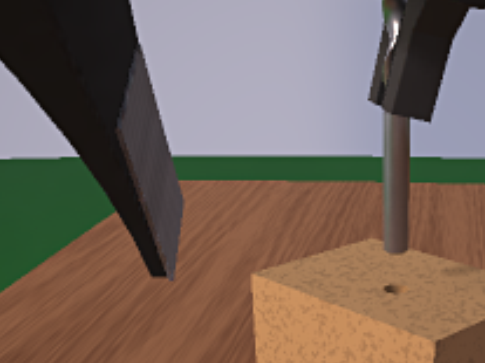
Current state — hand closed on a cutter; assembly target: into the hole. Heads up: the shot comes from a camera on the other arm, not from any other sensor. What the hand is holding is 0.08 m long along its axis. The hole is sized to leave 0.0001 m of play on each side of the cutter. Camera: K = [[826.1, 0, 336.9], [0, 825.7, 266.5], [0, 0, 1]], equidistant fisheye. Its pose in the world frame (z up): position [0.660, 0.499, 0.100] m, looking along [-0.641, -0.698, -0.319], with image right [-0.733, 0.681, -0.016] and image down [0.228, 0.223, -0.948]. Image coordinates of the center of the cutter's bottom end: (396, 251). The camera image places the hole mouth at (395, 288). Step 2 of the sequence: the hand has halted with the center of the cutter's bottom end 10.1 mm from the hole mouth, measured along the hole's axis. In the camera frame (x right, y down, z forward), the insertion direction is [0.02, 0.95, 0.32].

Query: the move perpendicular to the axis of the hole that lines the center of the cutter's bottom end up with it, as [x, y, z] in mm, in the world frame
[0.0, 0.0, 0.0]
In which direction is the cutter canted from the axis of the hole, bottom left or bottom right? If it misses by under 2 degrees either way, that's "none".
none
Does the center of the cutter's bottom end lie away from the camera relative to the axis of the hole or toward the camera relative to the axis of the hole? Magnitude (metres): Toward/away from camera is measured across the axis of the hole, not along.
0.0000 m
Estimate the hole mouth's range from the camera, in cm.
21.2 cm
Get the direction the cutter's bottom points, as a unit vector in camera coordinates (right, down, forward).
[0.02, 0.95, 0.32]
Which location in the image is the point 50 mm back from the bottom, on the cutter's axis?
(395, 52)
